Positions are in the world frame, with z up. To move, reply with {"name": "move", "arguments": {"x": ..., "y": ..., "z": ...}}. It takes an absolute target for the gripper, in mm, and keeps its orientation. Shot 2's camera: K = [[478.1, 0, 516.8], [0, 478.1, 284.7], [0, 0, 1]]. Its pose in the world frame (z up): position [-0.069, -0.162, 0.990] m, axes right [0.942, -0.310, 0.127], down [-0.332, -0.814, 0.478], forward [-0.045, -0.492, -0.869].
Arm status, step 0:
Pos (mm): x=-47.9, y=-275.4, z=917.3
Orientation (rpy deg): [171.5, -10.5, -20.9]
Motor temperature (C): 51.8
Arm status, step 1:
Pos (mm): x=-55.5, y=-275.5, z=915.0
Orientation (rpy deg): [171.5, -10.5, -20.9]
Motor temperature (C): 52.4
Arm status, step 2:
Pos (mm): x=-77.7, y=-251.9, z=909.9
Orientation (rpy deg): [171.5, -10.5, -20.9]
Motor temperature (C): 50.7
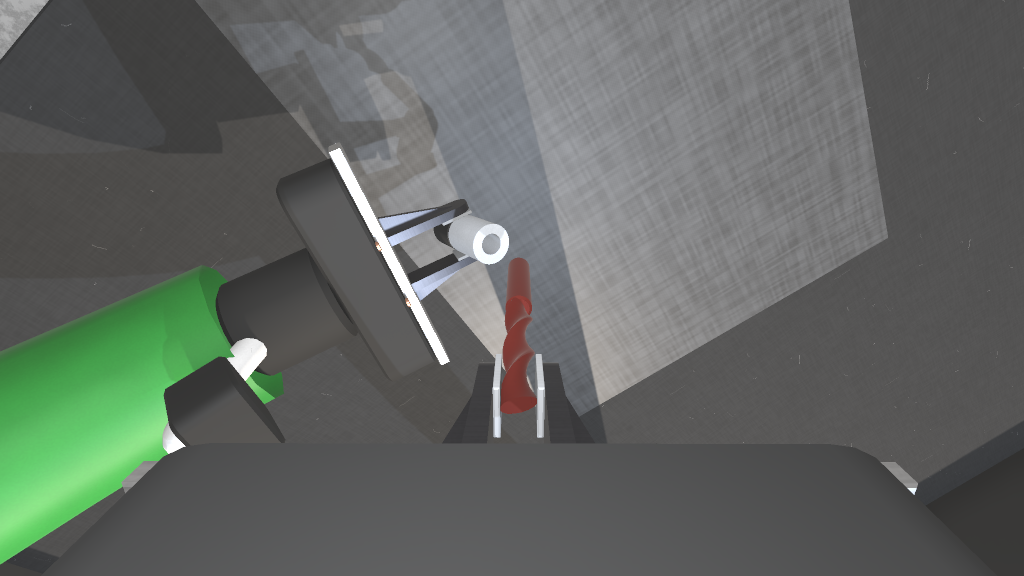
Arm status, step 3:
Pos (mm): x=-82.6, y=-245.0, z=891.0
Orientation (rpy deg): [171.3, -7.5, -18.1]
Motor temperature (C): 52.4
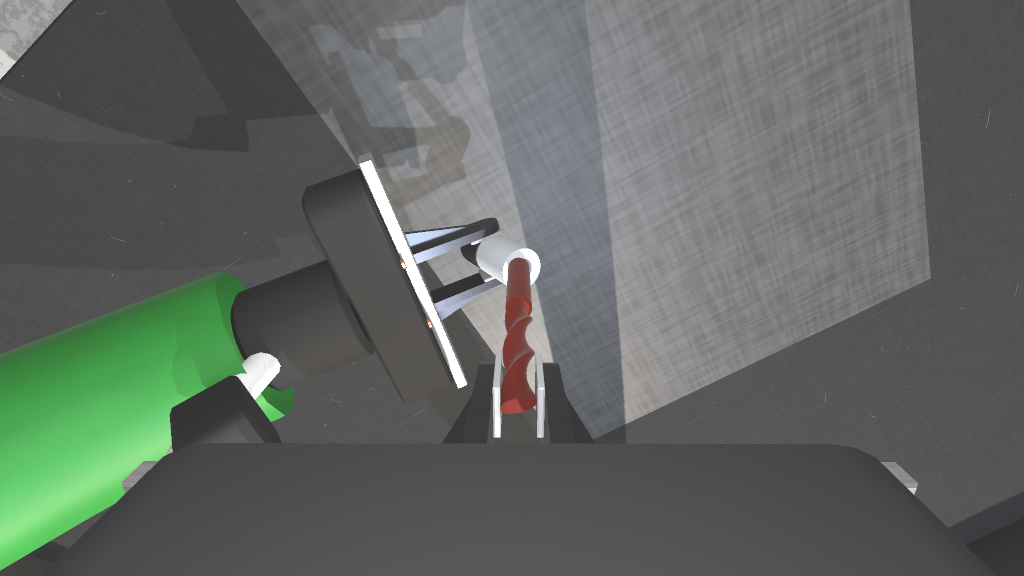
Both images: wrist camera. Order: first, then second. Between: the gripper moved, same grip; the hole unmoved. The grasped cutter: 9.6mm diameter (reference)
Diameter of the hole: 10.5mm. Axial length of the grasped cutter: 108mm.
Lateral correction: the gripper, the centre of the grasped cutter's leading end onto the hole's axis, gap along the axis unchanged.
{"name": "move", "arguments": {"x": -80.9, "y": -248.0, "z": 890.2}}

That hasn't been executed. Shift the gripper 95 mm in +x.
{"name": "move", "arguments": {"x": 12.4, "y": -245.0, "z": 891.0}}

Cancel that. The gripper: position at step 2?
x=-77.7, y=-251.9, z=909.9
